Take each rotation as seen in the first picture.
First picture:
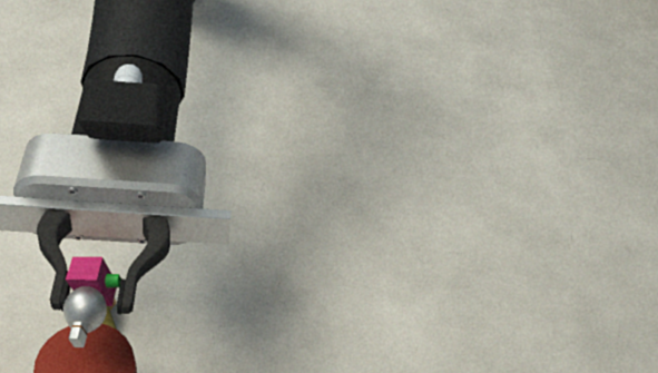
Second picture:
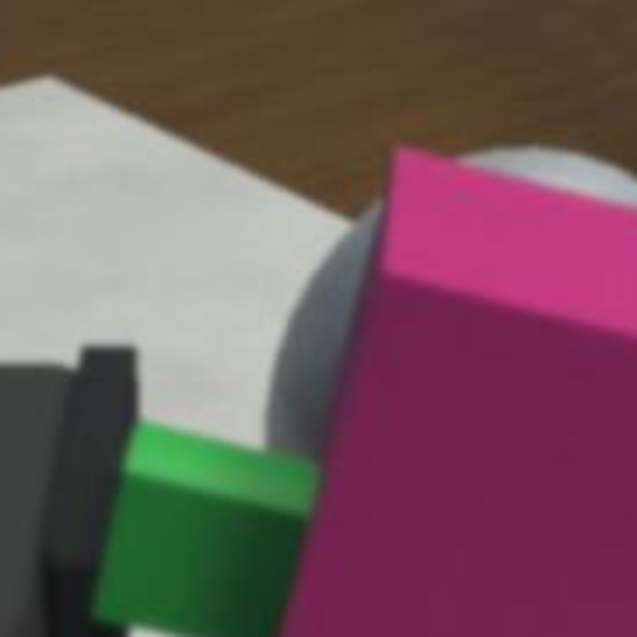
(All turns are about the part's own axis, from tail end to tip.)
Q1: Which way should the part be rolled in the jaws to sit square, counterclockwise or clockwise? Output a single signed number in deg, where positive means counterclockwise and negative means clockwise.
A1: -13.5

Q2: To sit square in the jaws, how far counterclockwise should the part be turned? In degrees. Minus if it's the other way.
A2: -13.5
